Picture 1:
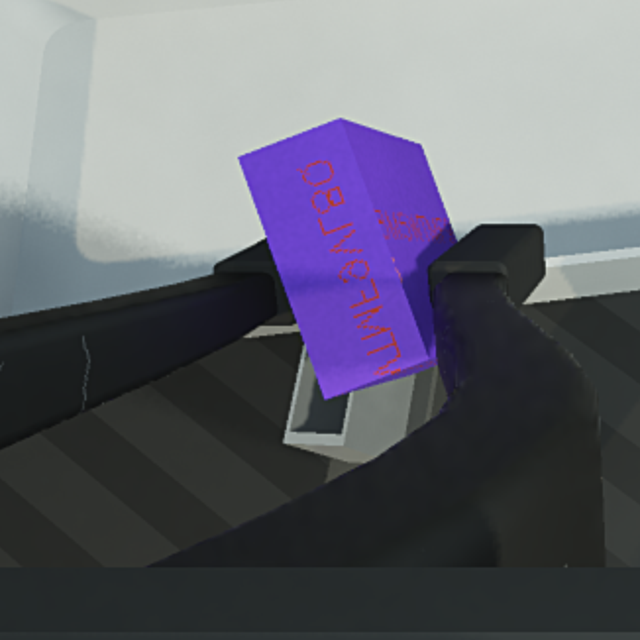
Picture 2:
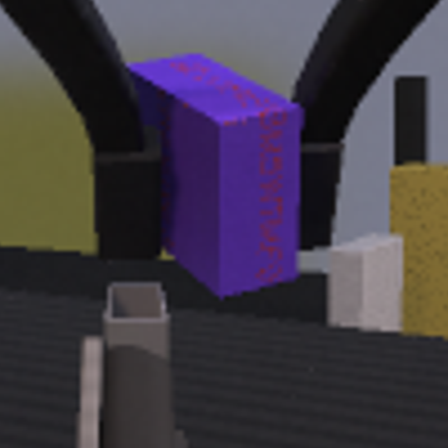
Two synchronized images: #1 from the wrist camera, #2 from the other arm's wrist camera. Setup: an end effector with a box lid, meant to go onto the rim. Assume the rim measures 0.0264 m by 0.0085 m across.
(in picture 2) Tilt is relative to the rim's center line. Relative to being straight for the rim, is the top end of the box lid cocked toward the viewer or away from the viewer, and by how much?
Toward the viewer, 16.9°
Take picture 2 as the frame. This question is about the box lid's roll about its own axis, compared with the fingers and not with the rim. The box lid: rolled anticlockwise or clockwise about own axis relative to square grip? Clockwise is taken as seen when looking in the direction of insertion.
Anticlockwise
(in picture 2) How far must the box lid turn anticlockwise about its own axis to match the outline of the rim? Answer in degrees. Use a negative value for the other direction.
-24.0
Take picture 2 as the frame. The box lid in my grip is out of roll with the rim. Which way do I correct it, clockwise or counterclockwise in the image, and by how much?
Clockwise, by 24.0°.
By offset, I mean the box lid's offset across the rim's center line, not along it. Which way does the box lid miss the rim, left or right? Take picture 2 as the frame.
right
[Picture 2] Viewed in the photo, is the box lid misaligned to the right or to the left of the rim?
Right
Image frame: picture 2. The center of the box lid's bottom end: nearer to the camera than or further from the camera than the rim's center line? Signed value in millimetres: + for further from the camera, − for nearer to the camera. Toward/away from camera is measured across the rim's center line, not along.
14.0
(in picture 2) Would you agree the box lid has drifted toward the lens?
No
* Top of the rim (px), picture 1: (331, 353)
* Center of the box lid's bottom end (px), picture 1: (416, 259)
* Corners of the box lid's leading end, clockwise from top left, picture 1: (338, 176), (422, 144), (495, 342), (410, 375)
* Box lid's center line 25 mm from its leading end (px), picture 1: (341, 257)
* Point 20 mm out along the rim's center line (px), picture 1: (270, 320)
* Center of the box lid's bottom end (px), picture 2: (208, 249)
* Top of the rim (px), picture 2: (135, 301)
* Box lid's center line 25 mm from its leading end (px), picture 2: (207, 100)
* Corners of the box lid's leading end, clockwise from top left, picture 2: (129, 222), (199, 206), (296, 279), (219, 299)
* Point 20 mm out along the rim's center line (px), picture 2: (133, 167)
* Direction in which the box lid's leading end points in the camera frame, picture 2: [0.03, 0.91, 0.41]
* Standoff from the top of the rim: 5.5 mm
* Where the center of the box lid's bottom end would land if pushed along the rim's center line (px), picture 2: (208, 283)
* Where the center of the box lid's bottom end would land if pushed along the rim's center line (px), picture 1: (427, 270)
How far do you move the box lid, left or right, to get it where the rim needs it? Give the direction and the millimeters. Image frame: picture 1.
12.5 mm left
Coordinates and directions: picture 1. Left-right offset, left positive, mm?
-12.5 mm
